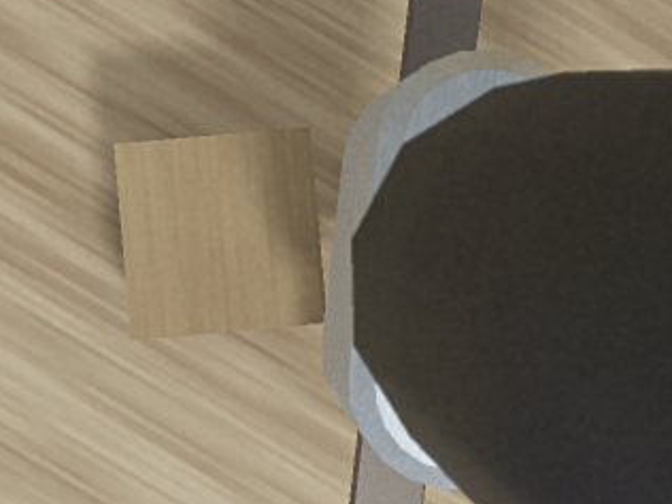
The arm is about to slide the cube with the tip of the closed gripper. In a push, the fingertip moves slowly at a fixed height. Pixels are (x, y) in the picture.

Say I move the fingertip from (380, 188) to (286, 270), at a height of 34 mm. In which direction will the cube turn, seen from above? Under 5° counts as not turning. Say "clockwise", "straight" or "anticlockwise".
clockwise
